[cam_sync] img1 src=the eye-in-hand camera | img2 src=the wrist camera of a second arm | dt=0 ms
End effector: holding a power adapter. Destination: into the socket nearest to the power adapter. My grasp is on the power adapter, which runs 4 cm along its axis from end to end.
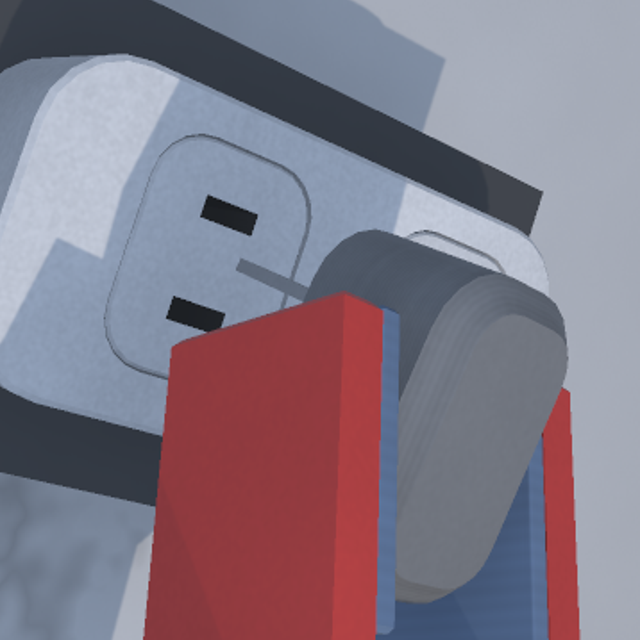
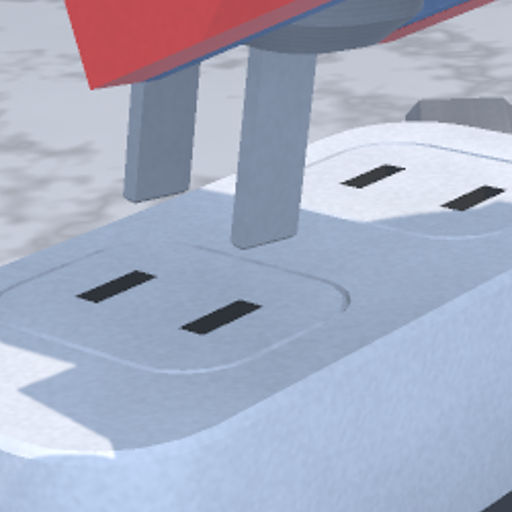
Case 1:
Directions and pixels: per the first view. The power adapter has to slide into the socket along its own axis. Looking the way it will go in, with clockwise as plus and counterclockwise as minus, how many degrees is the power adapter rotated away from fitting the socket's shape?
+2°
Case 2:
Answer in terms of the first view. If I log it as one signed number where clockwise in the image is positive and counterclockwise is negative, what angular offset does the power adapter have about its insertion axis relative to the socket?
2°
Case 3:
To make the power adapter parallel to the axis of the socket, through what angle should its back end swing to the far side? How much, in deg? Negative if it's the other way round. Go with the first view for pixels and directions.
-6
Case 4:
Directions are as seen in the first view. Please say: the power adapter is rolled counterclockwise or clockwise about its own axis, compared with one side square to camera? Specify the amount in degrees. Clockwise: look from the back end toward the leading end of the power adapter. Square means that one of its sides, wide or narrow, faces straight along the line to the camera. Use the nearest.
counterclockwise, 5°
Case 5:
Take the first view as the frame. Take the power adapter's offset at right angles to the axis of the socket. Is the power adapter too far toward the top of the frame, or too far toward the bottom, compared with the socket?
Too far toward the bottom
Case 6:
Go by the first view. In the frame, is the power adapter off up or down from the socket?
down
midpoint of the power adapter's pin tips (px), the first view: (233,322)
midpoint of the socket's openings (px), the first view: (212,265)
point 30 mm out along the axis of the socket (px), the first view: (361,301)
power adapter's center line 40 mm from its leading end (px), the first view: (481,453)
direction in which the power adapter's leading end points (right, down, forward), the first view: [-0.60, -0.24, 0.76]
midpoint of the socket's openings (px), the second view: (167,301)
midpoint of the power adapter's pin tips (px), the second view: (208,219)
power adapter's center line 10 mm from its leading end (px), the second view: (219,103)
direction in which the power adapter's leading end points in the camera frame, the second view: [-0.12, 0.91, 0.39]
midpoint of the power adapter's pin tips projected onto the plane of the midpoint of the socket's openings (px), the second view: (215,316)
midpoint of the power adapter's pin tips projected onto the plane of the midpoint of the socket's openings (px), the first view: (196,311)
